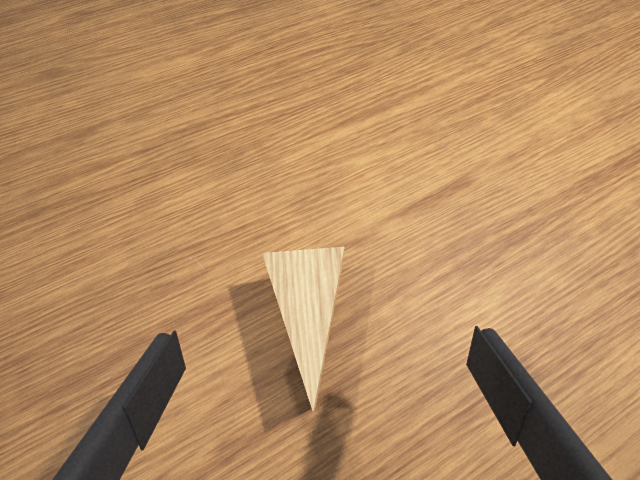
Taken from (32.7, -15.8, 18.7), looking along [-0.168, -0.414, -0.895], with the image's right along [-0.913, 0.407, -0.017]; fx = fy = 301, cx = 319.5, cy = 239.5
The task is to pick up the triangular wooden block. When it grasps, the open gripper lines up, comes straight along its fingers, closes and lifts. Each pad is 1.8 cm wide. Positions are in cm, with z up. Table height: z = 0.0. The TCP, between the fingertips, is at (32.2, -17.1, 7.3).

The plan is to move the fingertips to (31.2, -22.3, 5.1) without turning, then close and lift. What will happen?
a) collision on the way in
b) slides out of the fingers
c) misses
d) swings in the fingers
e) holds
c

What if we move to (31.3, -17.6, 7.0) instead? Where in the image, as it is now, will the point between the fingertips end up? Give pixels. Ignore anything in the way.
(341, 326)

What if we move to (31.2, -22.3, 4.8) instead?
(300, 248)

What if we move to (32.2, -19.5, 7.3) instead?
(299, 288)

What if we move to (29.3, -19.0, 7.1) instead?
(370, 271)

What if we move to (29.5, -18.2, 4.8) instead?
(369, 306)

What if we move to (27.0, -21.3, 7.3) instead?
(392, 206)

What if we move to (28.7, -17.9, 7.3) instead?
(398, 289)
